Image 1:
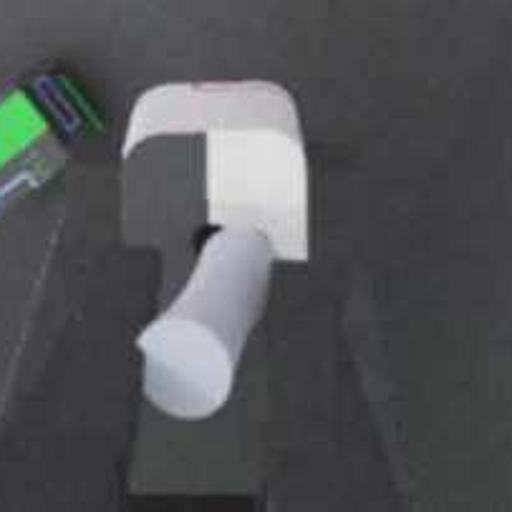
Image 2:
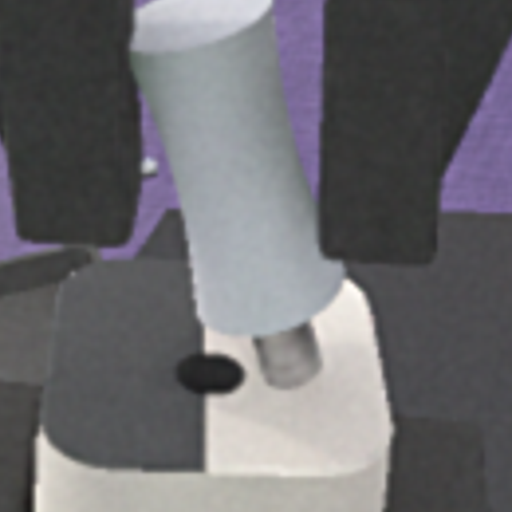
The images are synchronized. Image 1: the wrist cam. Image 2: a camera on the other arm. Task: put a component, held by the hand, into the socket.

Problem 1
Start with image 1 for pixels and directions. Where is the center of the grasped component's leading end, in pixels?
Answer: (256, 245)
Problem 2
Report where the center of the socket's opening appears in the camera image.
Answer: (211, 241)
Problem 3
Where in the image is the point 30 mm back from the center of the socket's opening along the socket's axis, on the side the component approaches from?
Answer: (209, 358)
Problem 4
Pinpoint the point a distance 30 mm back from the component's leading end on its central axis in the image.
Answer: (192, 351)
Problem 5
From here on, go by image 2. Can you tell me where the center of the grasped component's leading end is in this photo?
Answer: (293, 370)
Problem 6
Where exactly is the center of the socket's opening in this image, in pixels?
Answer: (210, 373)
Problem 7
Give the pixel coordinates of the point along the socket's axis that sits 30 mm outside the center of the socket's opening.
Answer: (234, 54)
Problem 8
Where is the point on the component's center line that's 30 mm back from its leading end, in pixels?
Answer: (206, 56)
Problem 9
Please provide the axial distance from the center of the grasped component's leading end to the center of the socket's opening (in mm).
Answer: 0.9 mm
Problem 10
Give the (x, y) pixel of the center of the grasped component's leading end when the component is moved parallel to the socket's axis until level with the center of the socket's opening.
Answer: (292, 379)
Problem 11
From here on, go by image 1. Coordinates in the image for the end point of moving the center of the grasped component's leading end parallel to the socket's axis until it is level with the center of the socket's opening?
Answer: (256, 242)
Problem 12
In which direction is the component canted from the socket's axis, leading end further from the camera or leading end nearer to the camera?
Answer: further
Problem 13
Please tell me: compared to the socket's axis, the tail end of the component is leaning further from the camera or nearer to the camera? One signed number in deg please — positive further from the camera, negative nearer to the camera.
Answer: -2
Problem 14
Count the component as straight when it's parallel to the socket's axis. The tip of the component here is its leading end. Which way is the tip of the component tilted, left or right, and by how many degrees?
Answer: Right, 18 degrees
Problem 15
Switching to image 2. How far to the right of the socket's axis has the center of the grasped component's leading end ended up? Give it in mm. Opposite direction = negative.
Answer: 7.1
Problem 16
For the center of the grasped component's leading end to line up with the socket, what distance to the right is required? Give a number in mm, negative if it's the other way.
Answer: -7.1
